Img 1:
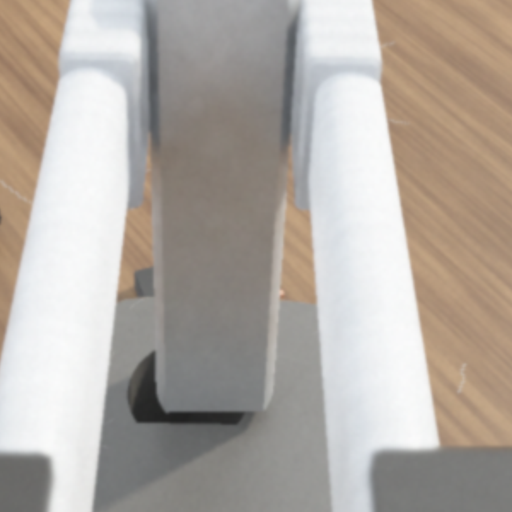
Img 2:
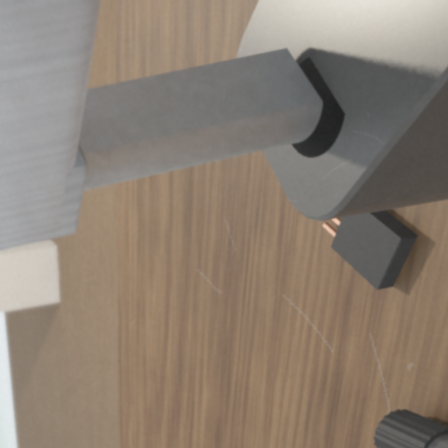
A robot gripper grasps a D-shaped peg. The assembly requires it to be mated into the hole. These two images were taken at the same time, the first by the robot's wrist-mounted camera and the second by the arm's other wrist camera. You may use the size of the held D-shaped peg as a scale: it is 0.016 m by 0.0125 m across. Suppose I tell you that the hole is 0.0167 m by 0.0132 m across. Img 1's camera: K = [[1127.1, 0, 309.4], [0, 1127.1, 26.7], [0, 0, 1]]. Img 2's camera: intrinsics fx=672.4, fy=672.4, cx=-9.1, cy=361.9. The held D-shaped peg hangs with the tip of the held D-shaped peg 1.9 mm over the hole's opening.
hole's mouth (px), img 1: (188, 391)
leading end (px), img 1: (215, 382)
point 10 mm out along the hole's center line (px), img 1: (191, 348)
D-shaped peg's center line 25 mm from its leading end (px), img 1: (217, 255)
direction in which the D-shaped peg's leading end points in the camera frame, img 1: [-0.06, 0.81, 0.58]
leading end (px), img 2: (293, 95)
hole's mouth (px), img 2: (312, 107)
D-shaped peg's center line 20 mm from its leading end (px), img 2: (186, 118)
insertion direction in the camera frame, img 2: [0.97, -0.18, 0.15]
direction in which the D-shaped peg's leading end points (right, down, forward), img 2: [0.96, -0.24, 0.12]
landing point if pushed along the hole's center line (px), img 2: (303, 94)
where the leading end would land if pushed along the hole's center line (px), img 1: (214, 390)

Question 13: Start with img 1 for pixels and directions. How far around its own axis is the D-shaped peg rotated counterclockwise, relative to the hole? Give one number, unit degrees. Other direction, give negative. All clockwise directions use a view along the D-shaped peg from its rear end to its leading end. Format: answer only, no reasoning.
0

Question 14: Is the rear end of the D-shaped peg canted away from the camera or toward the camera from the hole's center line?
away

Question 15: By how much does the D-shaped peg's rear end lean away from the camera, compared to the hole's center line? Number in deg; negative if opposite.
3

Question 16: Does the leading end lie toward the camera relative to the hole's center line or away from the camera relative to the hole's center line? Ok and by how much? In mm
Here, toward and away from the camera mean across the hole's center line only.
0.4 mm away

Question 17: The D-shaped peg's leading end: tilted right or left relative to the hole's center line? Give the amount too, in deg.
2° right

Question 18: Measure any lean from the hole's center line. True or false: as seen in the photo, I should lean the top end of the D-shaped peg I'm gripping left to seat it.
False

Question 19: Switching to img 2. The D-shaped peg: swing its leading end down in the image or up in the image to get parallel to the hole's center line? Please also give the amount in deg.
4° down

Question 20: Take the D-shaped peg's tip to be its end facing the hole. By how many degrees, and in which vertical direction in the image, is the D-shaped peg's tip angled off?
4° up
